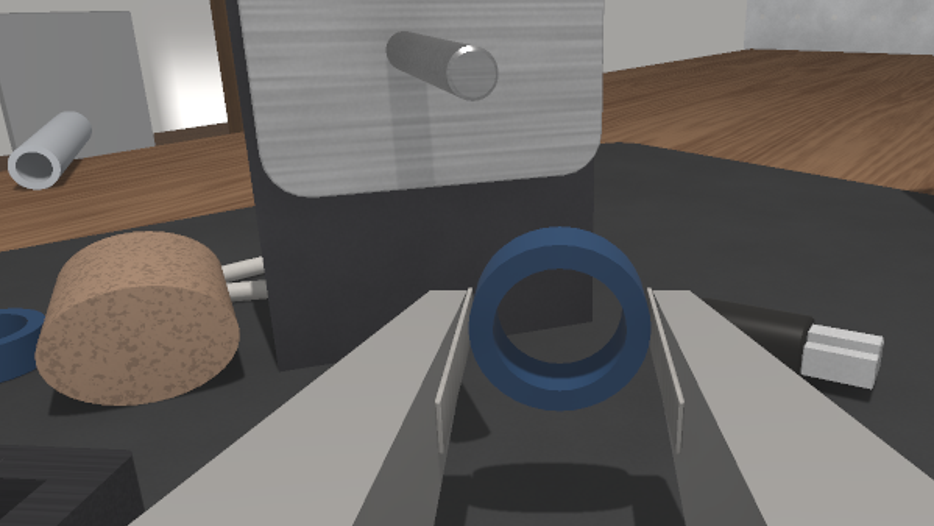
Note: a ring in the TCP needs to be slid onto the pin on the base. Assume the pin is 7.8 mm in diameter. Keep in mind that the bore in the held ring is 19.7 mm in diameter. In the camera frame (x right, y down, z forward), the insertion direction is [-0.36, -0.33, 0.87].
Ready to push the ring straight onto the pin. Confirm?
No. Swing the ring's back end 21.4° right, pivoting on its leading end. Shift the ring 10.7 mm left and 35.5 mm toward the top of the picture. Then slide it straight on.
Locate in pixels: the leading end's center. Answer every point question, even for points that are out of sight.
[559, 307]
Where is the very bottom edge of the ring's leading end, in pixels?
[559, 382]
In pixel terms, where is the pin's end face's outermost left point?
[451, 75]
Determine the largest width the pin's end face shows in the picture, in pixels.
47 px
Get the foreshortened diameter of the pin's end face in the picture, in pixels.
44 px
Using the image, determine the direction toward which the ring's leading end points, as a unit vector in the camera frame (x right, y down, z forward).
[0.00, -0.37, 0.93]
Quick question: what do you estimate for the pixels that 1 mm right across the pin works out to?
6.7
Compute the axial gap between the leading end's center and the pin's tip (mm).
6.6 mm
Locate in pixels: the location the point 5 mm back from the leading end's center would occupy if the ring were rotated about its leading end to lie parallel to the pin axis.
[571, 319]
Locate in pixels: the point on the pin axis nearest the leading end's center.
[486, 78]
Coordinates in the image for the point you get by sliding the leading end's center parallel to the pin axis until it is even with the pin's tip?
[545, 293]
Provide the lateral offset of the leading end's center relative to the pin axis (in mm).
37.1 mm
